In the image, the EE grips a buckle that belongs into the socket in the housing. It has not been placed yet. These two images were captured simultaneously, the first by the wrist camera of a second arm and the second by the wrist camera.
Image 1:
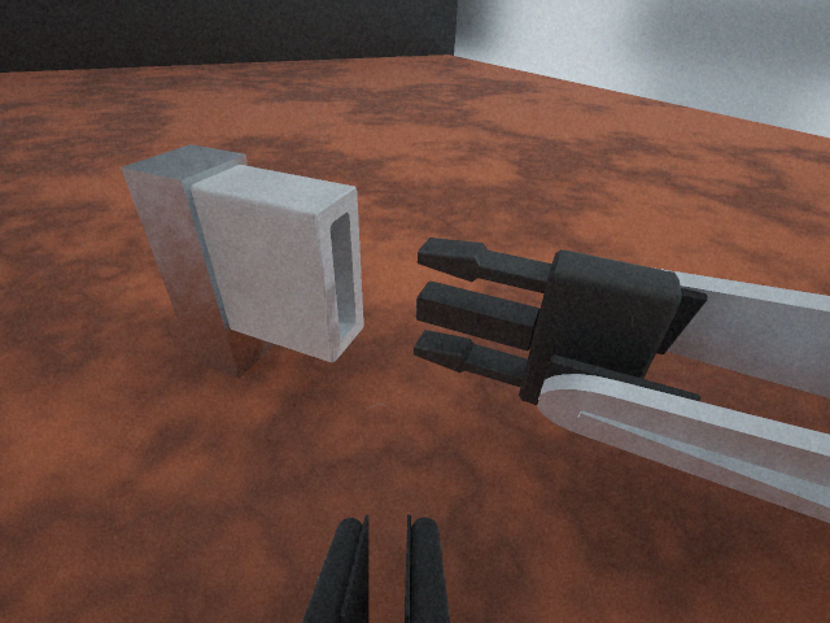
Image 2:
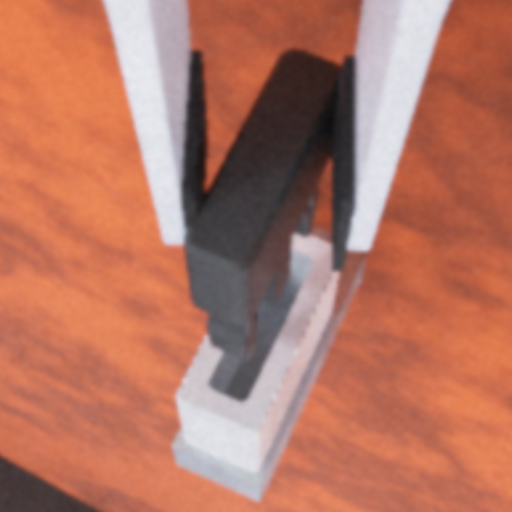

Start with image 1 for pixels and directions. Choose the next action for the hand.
It's lined up and straight, so push it straight in.
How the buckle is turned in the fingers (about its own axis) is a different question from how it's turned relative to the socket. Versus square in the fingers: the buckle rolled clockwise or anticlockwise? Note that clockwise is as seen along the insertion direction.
clockwise
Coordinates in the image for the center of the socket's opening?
(344, 280)
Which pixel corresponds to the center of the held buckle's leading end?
(421, 299)
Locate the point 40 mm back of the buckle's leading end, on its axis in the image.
(597, 346)
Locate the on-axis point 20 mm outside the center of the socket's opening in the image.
(417, 299)
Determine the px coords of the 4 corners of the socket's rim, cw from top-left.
(329, 224), (349, 210), (356, 323), (340, 342)
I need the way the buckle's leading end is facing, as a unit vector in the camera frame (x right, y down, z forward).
[-0.92, -0.25, 0.29]
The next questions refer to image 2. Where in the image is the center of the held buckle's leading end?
(263, 283)
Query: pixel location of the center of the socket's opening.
(261, 321)
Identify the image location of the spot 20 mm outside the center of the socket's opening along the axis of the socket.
(263, 283)
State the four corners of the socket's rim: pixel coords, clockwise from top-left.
(276, 242), (315, 258), (246, 405), (205, 387)
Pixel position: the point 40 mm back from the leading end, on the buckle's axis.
(266, 182)
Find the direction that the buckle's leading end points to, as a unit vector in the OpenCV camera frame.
[-0.01, 0.40, 0.92]
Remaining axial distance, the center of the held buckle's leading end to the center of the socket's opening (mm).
21.0 mm
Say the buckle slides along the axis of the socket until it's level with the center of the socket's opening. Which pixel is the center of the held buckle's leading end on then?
(262, 323)
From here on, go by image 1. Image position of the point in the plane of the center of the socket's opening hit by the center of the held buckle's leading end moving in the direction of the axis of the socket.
(344, 279)
